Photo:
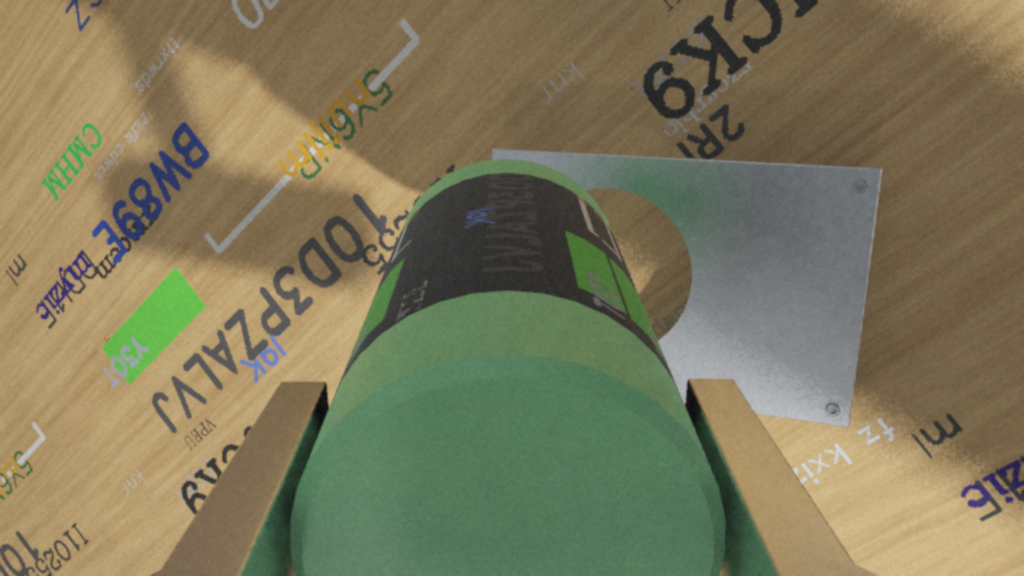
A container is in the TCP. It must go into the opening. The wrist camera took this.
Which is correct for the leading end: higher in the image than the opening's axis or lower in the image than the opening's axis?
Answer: Higher

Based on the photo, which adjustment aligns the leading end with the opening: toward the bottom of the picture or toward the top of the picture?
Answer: Down

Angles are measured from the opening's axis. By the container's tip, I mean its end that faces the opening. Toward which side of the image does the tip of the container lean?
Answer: Left

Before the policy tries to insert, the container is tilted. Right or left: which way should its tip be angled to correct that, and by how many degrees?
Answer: Right, 20 degrees

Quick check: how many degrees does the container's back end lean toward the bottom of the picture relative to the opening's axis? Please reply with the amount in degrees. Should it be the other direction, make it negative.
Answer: 7

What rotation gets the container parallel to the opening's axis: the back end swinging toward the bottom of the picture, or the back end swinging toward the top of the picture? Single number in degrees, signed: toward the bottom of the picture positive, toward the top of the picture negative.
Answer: -7

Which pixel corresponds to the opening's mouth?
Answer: x=605, y=273

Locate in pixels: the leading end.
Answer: x=506, y=266

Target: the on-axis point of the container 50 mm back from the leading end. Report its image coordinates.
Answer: x=506, y=347

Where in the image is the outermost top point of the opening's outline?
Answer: x=608, y=188

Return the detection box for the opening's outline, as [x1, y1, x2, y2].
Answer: [526, 188, 691, 354]

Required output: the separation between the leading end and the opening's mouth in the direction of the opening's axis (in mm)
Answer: 74.2 mm

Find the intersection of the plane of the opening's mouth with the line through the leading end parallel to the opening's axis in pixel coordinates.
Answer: x=583, y=224
